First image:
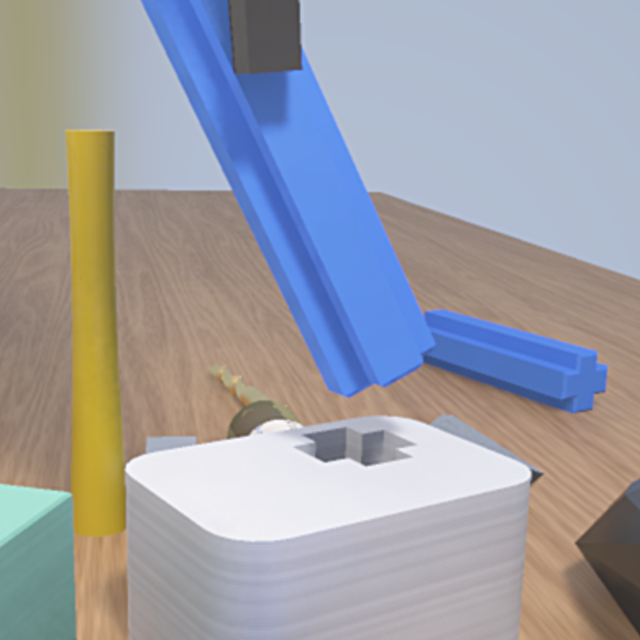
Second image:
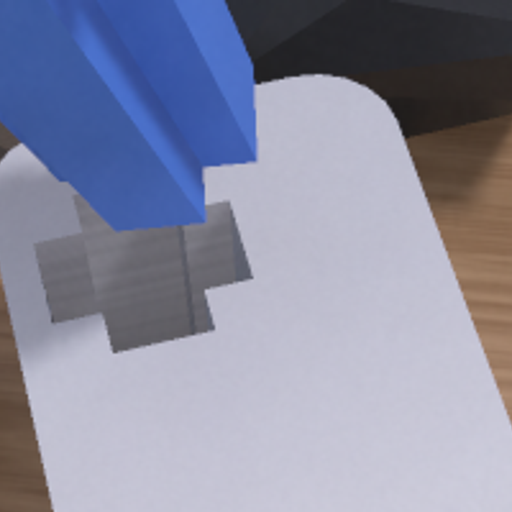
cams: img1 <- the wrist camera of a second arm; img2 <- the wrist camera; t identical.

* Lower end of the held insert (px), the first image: (383, 372)
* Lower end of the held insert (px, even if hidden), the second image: (157, 128)
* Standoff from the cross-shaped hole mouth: 18.8 mm
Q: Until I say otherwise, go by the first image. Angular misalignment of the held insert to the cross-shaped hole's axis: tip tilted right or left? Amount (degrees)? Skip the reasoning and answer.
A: 26° right
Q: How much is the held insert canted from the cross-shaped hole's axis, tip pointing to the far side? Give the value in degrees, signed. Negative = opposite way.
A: +3
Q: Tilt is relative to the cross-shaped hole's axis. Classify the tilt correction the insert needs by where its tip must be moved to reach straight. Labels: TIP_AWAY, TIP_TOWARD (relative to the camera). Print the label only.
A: TIP_TOWARD
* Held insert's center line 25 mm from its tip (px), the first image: (339, 276)
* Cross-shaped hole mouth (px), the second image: (142, 261)
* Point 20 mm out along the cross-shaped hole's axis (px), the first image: (358, 364)
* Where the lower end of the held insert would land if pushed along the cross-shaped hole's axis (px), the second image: (171, 231)
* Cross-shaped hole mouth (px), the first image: (355, 445)
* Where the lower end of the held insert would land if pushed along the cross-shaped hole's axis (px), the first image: (380, 448)
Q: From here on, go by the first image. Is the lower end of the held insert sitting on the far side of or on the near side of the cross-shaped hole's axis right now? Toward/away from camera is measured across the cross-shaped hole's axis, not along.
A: Near side
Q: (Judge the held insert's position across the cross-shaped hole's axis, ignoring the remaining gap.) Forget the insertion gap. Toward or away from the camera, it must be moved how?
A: Away from the camera
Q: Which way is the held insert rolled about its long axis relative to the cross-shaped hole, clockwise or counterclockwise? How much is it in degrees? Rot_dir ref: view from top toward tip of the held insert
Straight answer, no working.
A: 14° clockwise
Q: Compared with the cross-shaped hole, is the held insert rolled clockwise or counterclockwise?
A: Clockwise
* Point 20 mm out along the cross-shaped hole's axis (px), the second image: (124, 152)
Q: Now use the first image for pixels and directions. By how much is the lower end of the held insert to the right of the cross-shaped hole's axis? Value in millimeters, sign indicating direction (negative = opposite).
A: +6.0
